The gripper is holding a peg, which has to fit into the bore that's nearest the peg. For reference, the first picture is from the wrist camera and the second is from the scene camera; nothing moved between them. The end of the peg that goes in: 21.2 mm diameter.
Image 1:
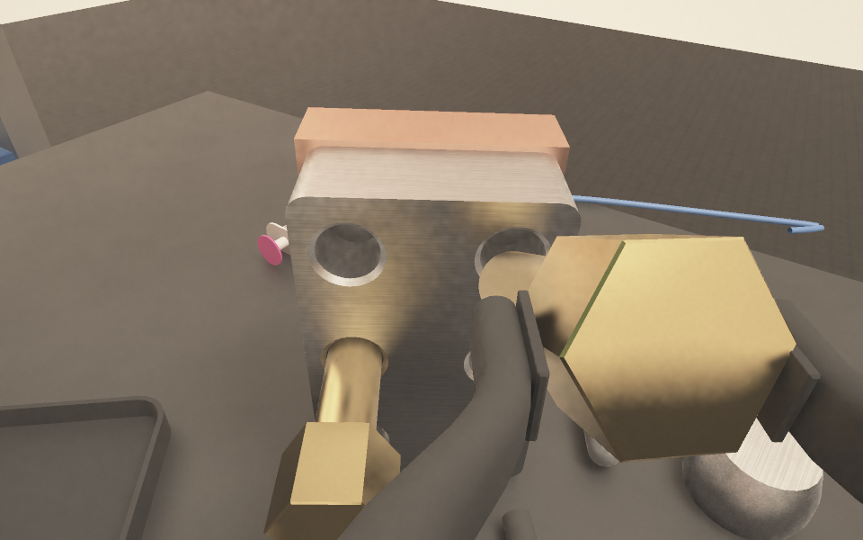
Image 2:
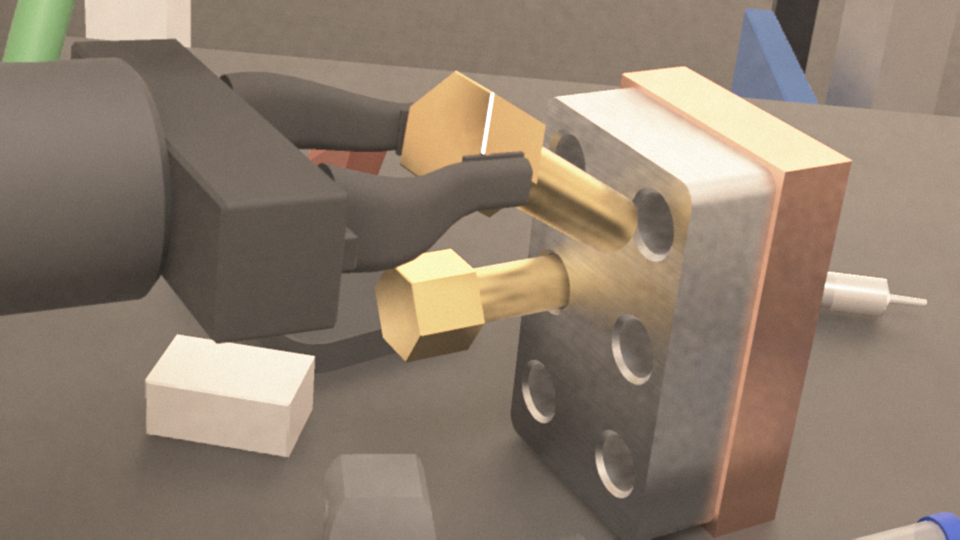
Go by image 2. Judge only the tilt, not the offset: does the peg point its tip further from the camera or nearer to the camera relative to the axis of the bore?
further

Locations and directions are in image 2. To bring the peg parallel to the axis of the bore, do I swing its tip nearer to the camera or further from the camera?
nearer

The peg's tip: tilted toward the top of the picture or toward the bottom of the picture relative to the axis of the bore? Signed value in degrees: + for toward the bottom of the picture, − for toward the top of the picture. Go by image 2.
24

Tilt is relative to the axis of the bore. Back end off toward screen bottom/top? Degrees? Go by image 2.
Toward screen top, 24°

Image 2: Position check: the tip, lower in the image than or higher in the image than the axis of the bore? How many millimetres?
higher, 1.6 mm

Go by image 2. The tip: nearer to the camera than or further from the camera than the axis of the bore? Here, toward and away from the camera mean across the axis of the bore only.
further

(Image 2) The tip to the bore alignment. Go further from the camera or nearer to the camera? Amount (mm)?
nearer, 2.4 mm
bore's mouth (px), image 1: (513, 259)
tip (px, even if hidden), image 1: (510, 284)
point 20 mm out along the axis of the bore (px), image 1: (521, 298)
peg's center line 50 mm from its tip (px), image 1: (572, 308)
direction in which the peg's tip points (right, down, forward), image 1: [-0.14, -0.08, 0.99]
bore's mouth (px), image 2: (651, 224)
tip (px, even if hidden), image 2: (615, 226)
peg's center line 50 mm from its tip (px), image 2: (528, 176)
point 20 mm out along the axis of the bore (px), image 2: (603, 232)
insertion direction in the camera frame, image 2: [0.87, -0.16, 0.47]
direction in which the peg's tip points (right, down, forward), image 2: [0.62, 0.30, 0.72]
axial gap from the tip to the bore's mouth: 13.5 mm
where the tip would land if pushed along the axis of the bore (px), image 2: (646, 220)
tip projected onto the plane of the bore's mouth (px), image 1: (505, 259)

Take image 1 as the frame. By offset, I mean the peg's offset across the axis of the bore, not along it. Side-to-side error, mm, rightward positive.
-2.7 mm

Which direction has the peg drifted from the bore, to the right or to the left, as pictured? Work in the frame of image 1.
It has drifted to the left.
